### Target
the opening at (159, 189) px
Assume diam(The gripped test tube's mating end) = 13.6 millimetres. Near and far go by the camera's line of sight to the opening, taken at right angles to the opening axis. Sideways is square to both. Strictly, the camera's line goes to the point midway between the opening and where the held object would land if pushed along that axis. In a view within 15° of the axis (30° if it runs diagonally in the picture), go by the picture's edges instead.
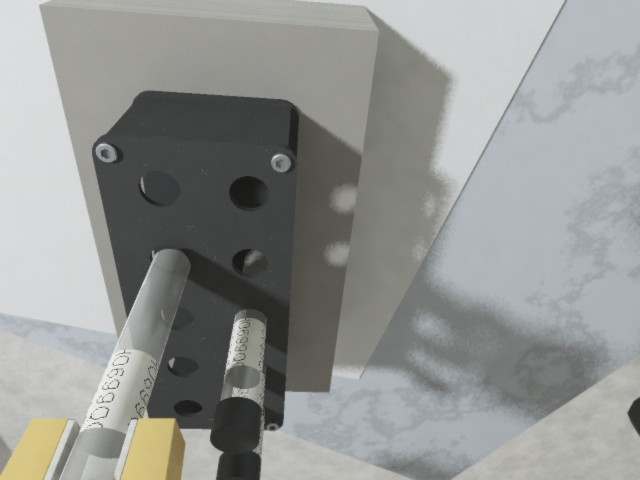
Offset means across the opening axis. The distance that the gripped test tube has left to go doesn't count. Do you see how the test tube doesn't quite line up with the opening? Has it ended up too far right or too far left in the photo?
It's ended up too far right.
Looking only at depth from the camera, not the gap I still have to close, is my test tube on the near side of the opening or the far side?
It's on the far side.
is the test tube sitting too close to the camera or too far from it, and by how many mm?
too far from the camera, 25.3 mm
